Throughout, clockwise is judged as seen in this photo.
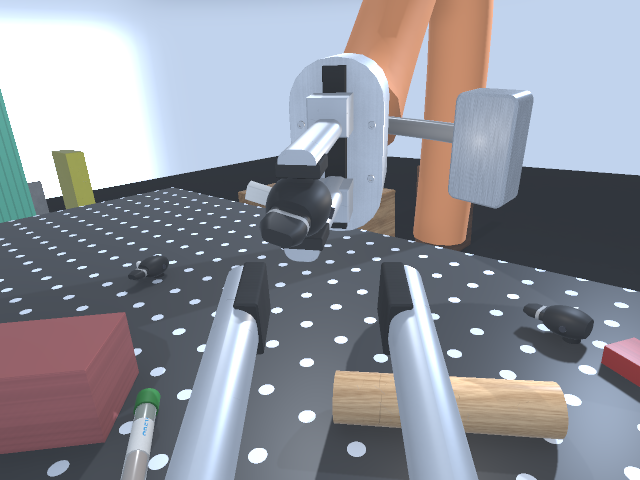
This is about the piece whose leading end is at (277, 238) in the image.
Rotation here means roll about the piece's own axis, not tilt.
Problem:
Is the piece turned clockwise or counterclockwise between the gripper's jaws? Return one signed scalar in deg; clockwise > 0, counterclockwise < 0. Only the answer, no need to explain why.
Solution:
+16.4
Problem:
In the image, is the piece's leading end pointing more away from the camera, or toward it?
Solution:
toward
